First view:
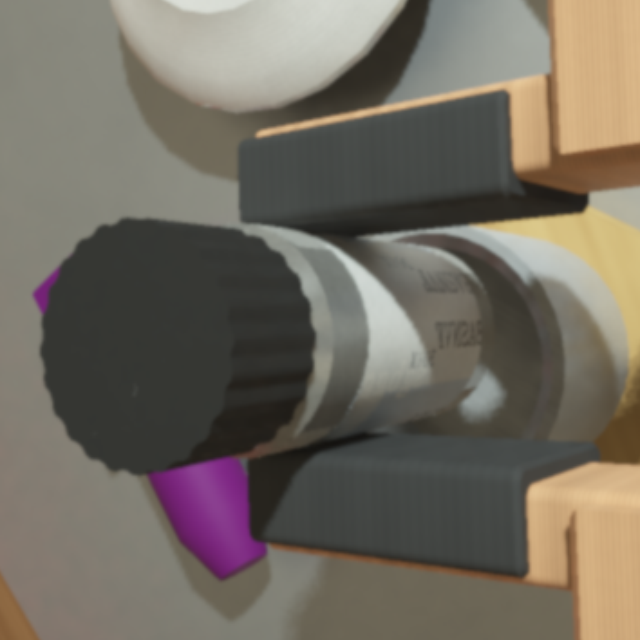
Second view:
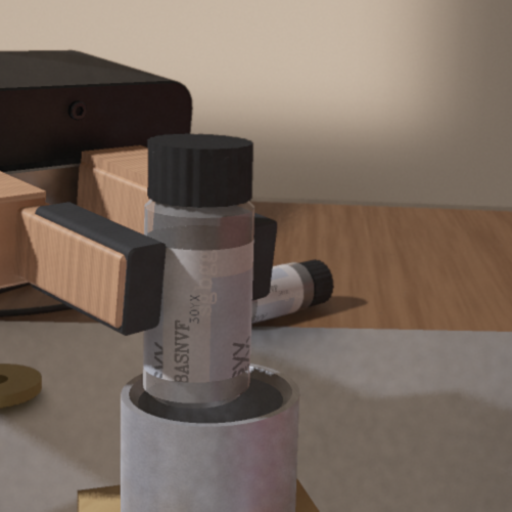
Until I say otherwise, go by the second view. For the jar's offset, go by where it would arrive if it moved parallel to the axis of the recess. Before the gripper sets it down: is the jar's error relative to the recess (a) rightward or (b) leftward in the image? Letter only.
b

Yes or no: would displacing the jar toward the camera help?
No
